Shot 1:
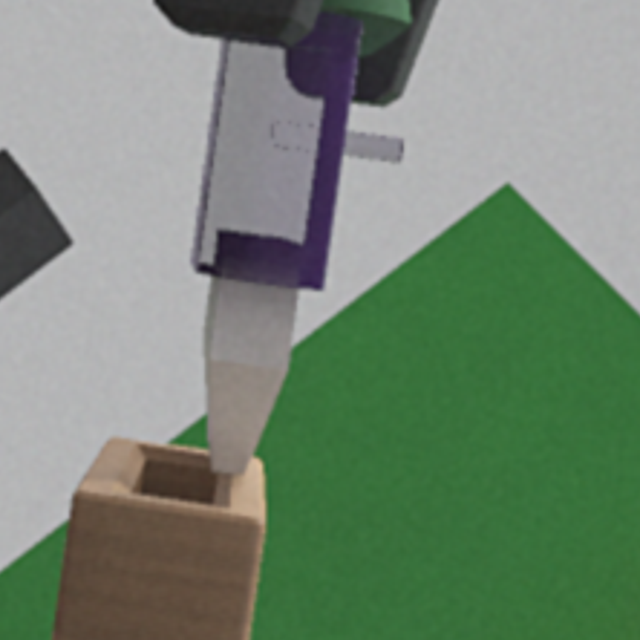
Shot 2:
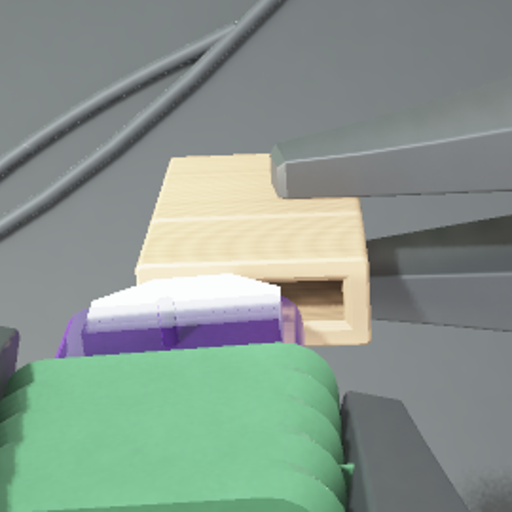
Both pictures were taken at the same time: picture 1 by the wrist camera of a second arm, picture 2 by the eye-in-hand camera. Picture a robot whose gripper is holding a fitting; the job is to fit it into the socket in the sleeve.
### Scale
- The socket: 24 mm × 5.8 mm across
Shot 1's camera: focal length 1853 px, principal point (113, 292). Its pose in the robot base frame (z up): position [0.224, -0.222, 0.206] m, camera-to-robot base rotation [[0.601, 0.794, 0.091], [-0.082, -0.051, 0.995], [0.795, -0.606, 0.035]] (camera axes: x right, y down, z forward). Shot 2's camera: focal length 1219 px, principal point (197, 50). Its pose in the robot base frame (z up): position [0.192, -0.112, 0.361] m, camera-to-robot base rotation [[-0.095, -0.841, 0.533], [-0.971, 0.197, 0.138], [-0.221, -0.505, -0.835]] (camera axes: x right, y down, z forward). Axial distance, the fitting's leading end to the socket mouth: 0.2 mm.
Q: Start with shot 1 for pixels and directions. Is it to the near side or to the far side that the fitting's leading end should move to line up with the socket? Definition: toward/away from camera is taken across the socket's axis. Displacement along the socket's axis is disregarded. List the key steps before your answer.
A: Shot 1: leading end at (225, 462), socket at (178, 472)
Shot 2: leading end at (193, 284), socket at (253, 305)
Let g be the gap along the axis, d the offset away from shot 1's camera, and s the offset to the right in shot 1
s ≈ 3.4 mm
In shot 1 it looks 1.3 mm out along the axis: 0.99 g + 0.14 d = 1.3
In shot 2 it looks -8.2 mm across the axis (right is positive): -0.99 d - 0.14 s = -8.2
Solving: g = 0.2 mm, d = 7.8 mm
=> near side
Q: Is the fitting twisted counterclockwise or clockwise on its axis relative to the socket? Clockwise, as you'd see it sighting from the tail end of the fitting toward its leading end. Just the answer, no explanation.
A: counterclockwise
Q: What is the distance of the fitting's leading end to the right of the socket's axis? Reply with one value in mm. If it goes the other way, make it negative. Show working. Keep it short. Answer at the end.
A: Leading end at (225, 462), socket at (178, 472)
Gap along the axis ≈ 0.2 mm
Pushed straight in, it lands at (225, 465)
Its miss has a component of 45.8 px right
Scale that way ≈ 13.55 px/mm
Offset = 45.8 / 13.55 = 3.4 mm
=> 3.4
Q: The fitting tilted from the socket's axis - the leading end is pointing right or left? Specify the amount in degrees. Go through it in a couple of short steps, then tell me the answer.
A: Leading end at (225, 462)
20 mm back along its center line: (262, 201)
If it were straight, that would be at (263, 201)
The difference has a component of 1.4 px left
At about 13.29 px/mm, that's 1.4 / 13.29 = 0.1 mm
Its tail end leans asin(0.1 / 20) = 0° that way
=> 0°
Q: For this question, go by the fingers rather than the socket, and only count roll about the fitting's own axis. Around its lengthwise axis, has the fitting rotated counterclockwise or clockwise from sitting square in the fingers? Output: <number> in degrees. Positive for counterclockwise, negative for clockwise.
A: 16
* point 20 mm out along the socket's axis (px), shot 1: (218, 196)
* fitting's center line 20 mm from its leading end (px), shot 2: (179, 357)
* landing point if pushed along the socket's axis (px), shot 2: (193, 284)
